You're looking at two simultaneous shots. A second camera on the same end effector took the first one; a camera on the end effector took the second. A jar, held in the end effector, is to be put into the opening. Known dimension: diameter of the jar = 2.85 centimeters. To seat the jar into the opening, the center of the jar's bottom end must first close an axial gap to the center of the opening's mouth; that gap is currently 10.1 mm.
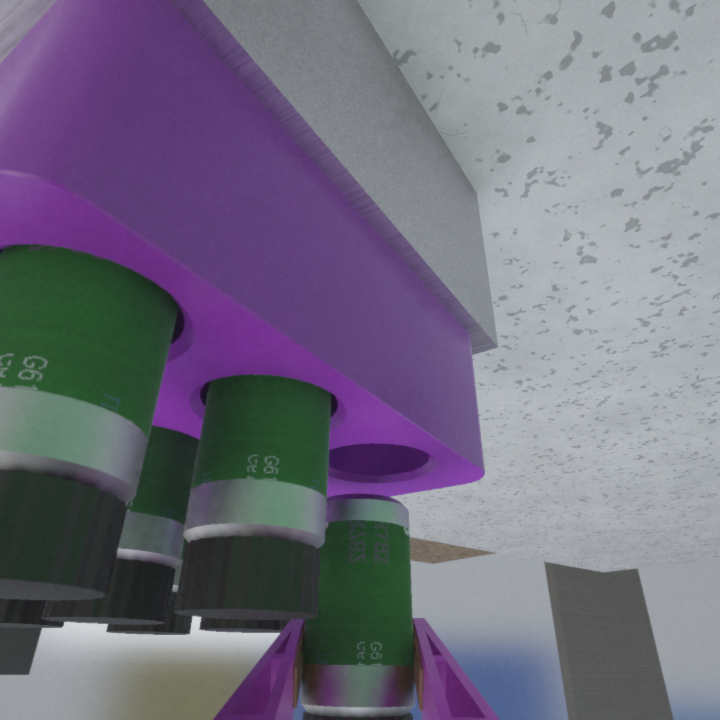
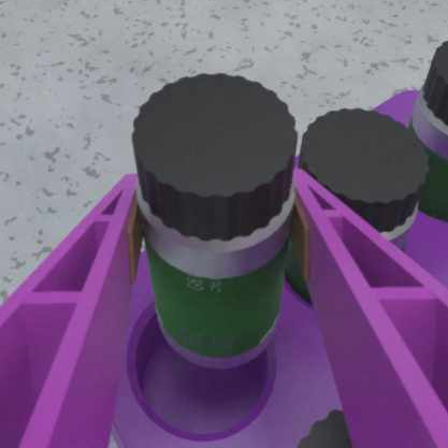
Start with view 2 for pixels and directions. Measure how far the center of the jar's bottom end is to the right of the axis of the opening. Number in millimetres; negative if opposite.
4.3
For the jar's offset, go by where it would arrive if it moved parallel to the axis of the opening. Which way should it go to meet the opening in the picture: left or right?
Left
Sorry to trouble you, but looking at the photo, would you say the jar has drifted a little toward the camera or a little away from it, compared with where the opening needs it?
away
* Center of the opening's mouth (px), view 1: [375, 465]
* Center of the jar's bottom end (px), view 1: [360, 504]
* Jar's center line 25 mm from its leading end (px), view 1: [359, 597]
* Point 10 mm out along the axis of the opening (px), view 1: [375, 499]
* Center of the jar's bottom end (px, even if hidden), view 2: [216, 308]
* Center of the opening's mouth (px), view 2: [200, 354]
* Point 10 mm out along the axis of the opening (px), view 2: [199, 336]
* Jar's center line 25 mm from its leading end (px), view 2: [215, 252]
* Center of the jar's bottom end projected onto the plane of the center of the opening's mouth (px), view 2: [217, 327]
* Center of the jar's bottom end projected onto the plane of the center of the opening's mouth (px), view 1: [360, 472]
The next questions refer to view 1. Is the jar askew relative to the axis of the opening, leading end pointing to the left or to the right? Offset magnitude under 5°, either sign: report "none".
none
